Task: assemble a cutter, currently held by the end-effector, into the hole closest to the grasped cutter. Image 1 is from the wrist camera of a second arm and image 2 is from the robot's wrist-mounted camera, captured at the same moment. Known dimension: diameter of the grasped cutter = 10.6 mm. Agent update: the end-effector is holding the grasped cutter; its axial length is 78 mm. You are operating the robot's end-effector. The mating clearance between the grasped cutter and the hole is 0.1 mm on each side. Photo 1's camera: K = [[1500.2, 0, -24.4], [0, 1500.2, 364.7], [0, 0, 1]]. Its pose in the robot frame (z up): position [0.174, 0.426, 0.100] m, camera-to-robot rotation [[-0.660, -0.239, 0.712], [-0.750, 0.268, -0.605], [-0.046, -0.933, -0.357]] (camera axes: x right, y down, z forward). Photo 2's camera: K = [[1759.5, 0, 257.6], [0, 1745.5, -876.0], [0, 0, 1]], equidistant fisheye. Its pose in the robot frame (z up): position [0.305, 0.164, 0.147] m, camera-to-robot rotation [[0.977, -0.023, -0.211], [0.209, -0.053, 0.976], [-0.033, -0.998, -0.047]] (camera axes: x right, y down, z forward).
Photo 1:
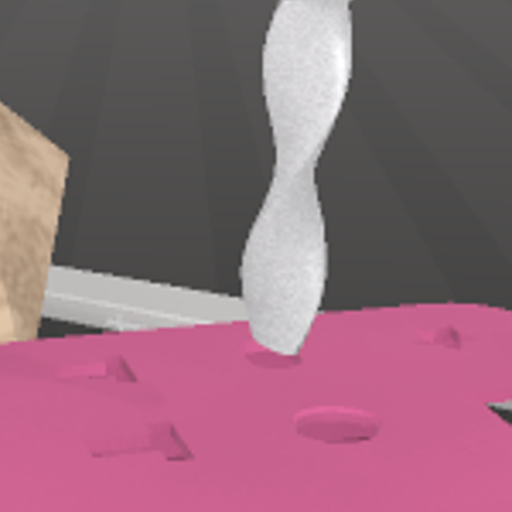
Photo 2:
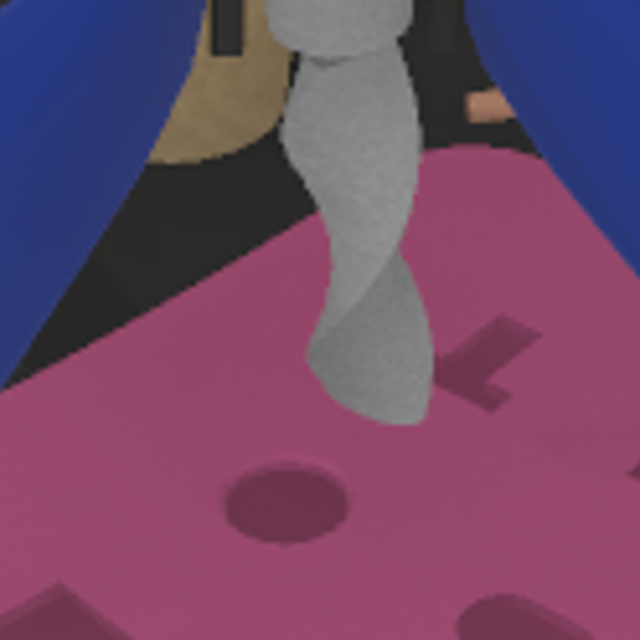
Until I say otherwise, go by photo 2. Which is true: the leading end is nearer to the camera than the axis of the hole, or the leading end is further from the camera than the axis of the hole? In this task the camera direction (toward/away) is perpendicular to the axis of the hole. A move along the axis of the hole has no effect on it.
further
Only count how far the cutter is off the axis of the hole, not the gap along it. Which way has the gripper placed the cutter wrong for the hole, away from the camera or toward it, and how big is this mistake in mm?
Away from the camera, 2.7 mm.
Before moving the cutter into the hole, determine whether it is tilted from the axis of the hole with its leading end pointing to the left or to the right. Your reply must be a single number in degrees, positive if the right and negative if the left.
3
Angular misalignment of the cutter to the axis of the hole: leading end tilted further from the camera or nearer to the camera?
further
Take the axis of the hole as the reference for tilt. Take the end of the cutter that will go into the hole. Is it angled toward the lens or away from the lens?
Away from the lens
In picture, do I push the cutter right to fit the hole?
No
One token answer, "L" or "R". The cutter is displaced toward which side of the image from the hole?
R
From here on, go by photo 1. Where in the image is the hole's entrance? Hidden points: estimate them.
x=335, y=424
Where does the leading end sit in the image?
x=275, y=341
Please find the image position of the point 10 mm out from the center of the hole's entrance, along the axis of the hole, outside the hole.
x=339, y=351
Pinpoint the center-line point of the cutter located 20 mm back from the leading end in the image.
x=292, y=189
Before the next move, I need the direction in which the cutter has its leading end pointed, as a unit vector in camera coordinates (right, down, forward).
[-0.04, 0.94, 0.33]
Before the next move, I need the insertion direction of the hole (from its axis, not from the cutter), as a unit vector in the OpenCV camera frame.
[0.05, 0.93, 0.36]
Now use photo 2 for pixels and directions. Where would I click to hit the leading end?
x=373, y=396
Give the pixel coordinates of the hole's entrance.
x=286, y=497
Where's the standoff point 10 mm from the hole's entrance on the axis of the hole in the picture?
x=283, y=425
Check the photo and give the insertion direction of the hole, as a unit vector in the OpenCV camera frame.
[0.03, 1.00, 0.05]
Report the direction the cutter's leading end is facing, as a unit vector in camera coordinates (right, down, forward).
[0.09, 0.99, 0.12]
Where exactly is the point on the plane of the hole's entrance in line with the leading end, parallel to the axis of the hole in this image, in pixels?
x=373, y=475
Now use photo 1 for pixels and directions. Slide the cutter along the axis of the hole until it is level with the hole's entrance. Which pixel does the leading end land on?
x=273, y=418
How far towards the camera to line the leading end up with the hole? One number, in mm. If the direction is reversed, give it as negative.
0.8
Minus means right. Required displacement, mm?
-8.0 mm
